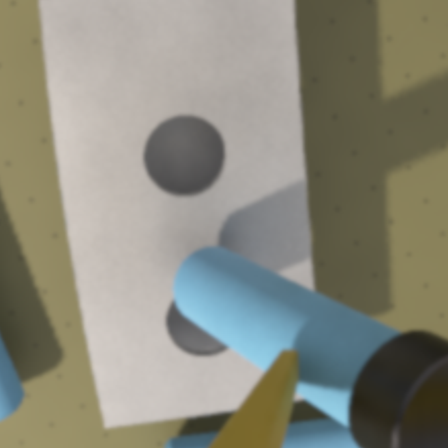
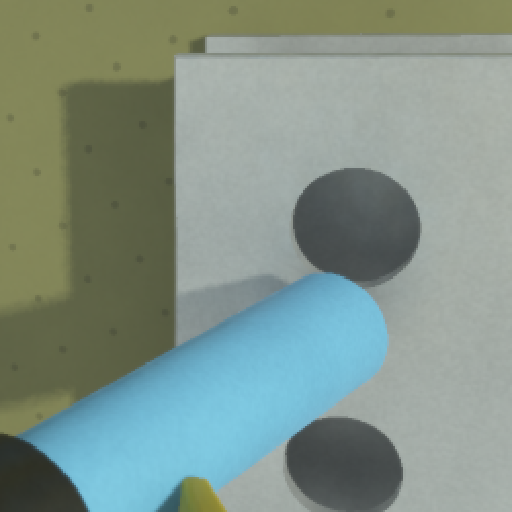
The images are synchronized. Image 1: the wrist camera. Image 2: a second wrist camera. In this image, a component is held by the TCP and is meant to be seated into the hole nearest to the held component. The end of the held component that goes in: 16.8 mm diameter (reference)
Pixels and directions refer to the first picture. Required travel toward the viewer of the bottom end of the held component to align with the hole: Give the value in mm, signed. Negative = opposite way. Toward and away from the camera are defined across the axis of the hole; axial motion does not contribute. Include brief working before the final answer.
The first picture: tip at (205, 282), hole at (204, 321)
The second picture: tip at (336, 327), hole at (353, 229)
Let g be the gap along the axis, d the offset away from the first picture's camera, and s the offset to the right in the first picture
s ≈ 2.0 mm
In the first picture it looks -8.0 mm out along the axis: 0.39 g + 0.92 d - 0.01 s = -8.0
In the second picture it looks 13.7 mm out along the axis: 0.28 g - 0.91 d + 0.3 s = 13.7
Solving: g = 7.8 mm, d = -12.0 mm
Answer: -12.0

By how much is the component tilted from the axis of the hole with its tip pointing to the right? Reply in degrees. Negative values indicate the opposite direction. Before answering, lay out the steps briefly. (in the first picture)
Tip at (205, 282)
50 mm back along its center line: (339, 359)
If it were straight, that would be at (231, 390)
The difference has a component of 114.2 px to the right
At about 6.27 px/mm, that's 114.2 / 6.27 = 18.2 mm
Its back end leans asin(18.2 / 50) = 21° that way, so its tip points to the left
Answer: -21
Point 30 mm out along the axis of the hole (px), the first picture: (217, 380)
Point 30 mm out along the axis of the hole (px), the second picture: (331, 297)
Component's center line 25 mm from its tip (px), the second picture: (241, 387)
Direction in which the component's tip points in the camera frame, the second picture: [0.67, -0.28, 0.68]
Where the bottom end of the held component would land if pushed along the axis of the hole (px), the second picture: (341, 308)
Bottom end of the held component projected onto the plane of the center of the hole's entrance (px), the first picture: (203, 270)

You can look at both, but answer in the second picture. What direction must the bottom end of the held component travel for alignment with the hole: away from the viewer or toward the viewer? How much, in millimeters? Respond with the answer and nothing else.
12.0 mm toward

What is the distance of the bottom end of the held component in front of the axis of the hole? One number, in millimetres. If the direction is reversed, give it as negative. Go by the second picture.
-12.0

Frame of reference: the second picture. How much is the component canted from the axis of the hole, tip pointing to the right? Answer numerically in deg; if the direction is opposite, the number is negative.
21
